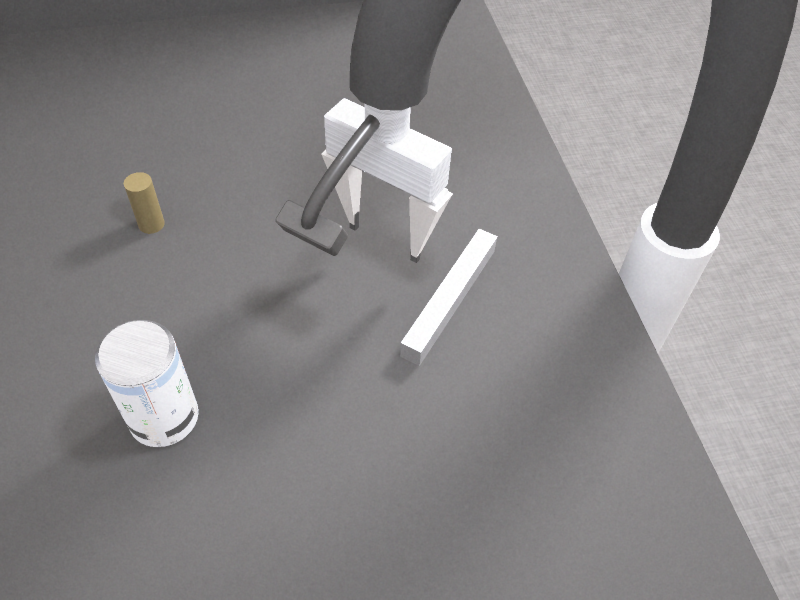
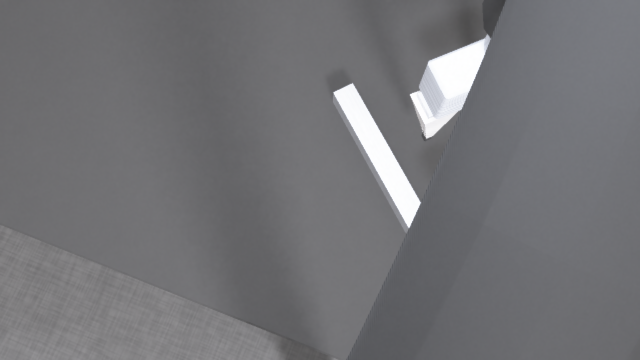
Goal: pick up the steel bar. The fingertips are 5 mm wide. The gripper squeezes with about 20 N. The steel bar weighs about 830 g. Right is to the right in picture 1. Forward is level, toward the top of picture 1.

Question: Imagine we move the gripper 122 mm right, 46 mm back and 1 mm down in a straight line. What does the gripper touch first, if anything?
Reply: Nothing
